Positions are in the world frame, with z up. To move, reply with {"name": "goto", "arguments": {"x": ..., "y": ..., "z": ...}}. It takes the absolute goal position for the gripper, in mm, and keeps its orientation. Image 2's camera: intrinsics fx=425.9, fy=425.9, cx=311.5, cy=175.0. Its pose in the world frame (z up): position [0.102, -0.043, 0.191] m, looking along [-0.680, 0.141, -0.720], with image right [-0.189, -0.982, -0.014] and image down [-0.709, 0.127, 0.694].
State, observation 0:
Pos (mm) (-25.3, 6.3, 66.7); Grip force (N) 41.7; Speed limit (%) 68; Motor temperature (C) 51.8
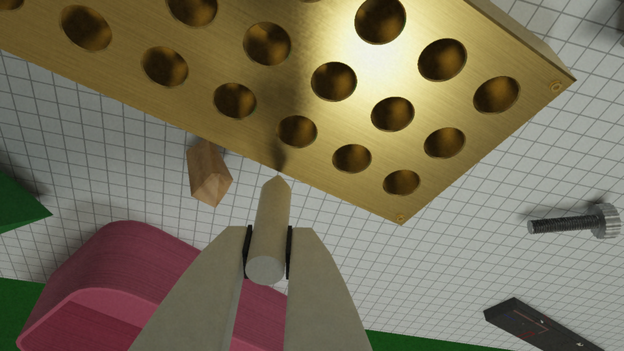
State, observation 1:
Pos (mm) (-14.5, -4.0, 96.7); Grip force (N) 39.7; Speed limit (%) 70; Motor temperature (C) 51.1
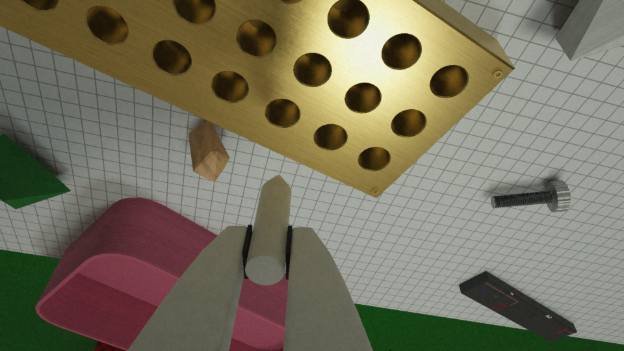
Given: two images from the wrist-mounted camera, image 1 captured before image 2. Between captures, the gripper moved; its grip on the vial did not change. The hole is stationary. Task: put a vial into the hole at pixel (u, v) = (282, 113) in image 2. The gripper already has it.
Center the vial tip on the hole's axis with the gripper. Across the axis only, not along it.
{"name": "goto", "arguments": {"x": -4.3, "y": -6.3, "z": 96.7}}
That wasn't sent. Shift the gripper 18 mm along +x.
{"name": "goto", "arguments": {"x": 3.5, "y": -4.0, "z": 96.7}}
